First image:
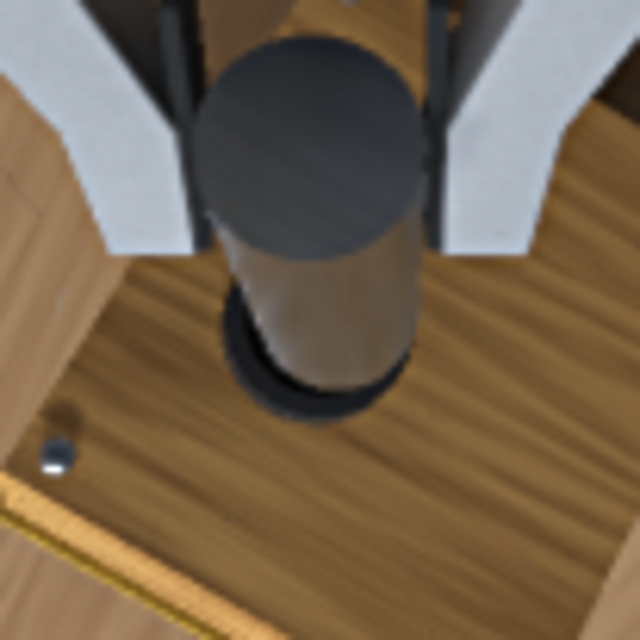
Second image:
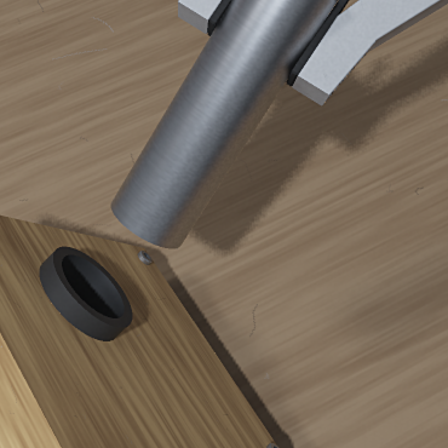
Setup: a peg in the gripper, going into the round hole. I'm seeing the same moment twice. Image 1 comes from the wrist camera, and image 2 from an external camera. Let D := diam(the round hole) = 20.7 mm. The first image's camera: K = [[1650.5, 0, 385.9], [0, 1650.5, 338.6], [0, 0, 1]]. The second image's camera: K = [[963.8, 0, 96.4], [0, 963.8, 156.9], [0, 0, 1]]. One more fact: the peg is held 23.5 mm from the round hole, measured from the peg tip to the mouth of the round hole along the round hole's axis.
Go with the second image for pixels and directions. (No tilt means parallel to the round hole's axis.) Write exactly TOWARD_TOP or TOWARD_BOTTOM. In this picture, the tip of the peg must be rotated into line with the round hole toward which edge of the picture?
TOWARD_TOP
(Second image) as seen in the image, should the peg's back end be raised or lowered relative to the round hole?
it should be lowered.
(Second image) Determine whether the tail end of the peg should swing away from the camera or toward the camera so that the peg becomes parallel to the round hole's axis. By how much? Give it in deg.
3° away
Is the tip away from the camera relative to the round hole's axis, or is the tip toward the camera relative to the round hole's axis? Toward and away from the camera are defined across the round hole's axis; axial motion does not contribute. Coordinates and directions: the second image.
toward
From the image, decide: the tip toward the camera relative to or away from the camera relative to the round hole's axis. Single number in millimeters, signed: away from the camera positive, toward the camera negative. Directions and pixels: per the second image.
-4.5
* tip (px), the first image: [338, 310]
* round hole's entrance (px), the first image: [320, 322]
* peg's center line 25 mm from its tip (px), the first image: [330, 263]
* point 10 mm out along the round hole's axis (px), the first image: [333, 304]
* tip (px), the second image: [146, 223]
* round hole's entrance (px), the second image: [93, 286]
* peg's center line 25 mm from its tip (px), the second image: [199, 137]
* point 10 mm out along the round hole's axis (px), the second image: [119, 260]
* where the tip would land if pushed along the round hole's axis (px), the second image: [83, 286]
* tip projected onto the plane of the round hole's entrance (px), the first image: [308, 353]
